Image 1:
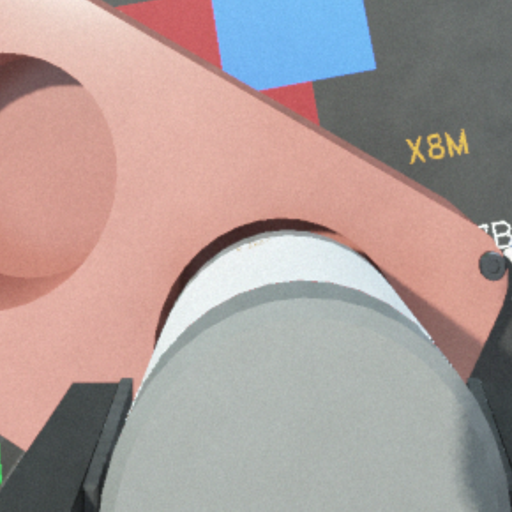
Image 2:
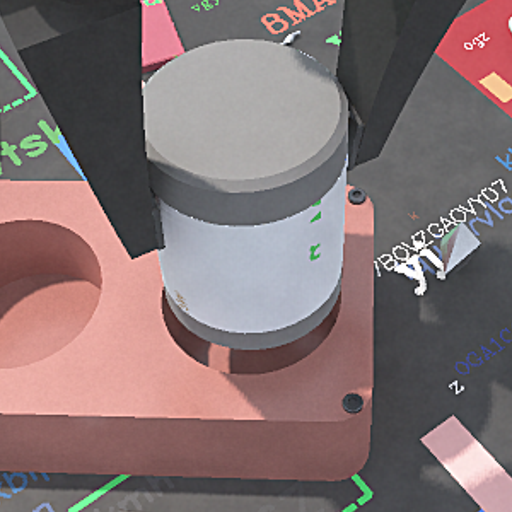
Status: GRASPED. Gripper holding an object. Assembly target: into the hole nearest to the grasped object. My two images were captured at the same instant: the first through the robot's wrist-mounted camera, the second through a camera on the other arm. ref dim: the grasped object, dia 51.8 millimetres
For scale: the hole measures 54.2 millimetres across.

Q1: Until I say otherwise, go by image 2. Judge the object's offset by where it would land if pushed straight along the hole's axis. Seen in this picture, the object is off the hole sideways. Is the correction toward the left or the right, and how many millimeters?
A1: Toward the left, 1.2 mm
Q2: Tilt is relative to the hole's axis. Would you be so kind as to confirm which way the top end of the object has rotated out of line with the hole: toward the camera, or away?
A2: Away
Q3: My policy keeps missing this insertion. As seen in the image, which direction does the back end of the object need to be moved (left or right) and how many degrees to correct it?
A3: Left, 2 degrees
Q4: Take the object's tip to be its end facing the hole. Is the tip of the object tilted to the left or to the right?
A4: The tip is tilted to the left.
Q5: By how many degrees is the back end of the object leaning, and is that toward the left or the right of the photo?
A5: 2°, toward the right.
